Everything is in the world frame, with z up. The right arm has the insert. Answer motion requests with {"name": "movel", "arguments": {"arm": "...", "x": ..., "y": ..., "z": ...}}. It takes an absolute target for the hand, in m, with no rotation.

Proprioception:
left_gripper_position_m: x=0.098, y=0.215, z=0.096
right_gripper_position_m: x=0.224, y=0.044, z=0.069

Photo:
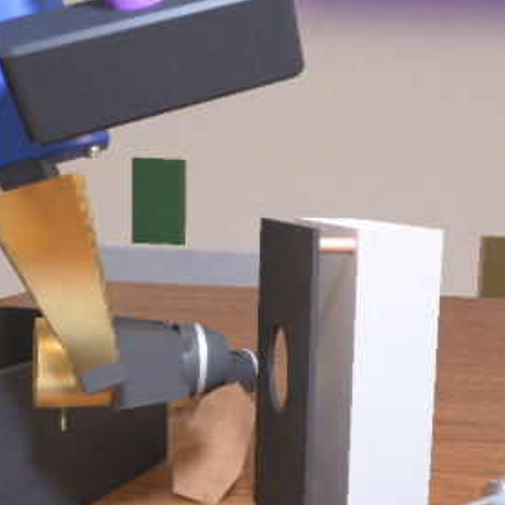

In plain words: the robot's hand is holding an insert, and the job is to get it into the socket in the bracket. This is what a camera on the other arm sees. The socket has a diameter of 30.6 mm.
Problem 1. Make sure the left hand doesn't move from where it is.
{"name": "movel", "arguments": {"arm": "left", "x": 0.098, "y": 0.215, "z": 0.096}}
